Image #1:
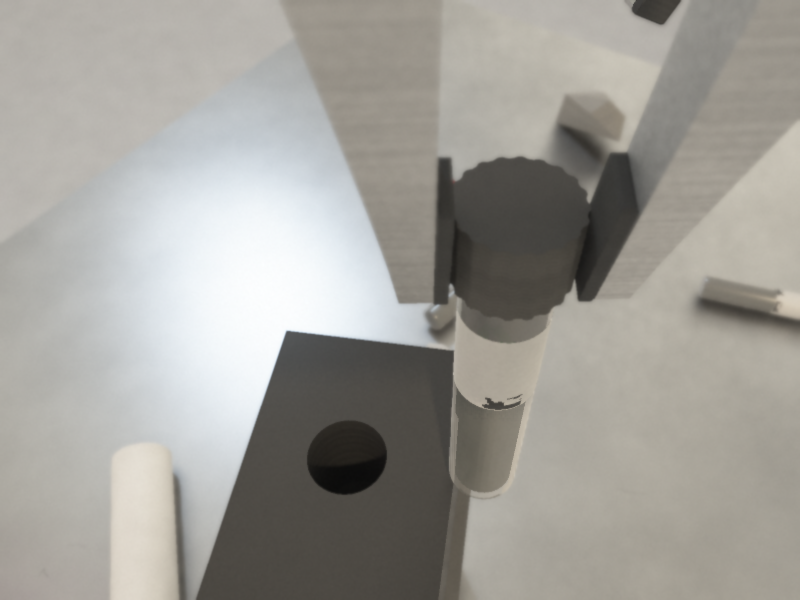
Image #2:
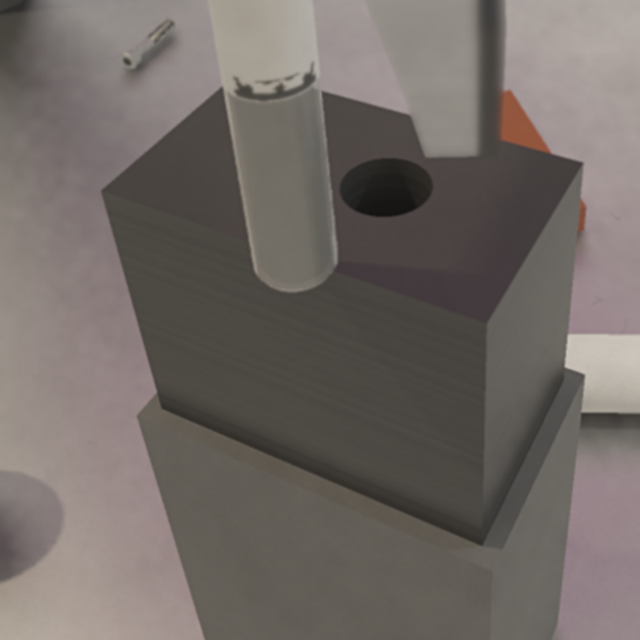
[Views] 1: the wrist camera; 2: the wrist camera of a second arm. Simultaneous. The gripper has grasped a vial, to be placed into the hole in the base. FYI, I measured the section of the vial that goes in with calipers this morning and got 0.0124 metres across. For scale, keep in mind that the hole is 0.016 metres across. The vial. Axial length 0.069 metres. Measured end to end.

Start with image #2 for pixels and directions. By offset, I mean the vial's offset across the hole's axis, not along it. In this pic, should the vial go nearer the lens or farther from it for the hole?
Farther
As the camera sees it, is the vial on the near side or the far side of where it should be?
the near side
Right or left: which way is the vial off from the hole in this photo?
It's off to the left.
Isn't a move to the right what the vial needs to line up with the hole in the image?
Yes
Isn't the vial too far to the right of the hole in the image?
No
